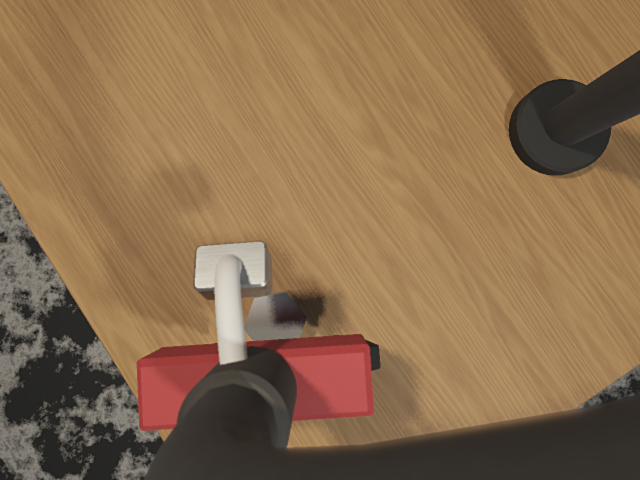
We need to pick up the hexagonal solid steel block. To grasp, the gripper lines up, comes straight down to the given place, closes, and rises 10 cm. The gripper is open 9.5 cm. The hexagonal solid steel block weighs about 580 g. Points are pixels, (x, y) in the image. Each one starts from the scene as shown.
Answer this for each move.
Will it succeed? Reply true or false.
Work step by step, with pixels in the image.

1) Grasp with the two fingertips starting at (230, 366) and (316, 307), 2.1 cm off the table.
Way in: clear.
The fingers overlap it by 1.3 cm from their tips.
Width at the pads: 5.0 cm
Once gripped, the pads press on it head-on.
Weight: about 580 g
Center of mass: (277, 320), 1.0 cm horizontally from the middle of where it's gripped
The pads can hold that.
Answer: true

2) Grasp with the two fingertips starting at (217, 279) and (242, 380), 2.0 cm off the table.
Way in: clear.
Between the pads: nothing. They close 0.8 cm to the side of it.
Answer: false

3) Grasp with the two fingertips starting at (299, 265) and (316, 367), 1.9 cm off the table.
Way in: clear.
The fingers overlap it by 1.6 cm from their tips.
They meet a corner or a slope.
That's too steep for friction to hold.
Answer: false

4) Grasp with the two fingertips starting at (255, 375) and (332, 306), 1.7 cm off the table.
Way in: clear.
The fingers overlap it by 1.8 cm from their tips.
They meet a corner or a slope.
That's too steep for friction to hold.
Answer: false

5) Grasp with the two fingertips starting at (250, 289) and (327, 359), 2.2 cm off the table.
Way in: clear.
The fingers overlap it by 1.3 cm from their tips.
Width at the pads: 5.4 cm
Once gripped, the pads press on it about 10° from head-on.
Weight: about 580 g
Center of mass: (277, 320), 0.6 cm horizontally from the middle of where it's gripped
The pads can hold that.
Answer: true
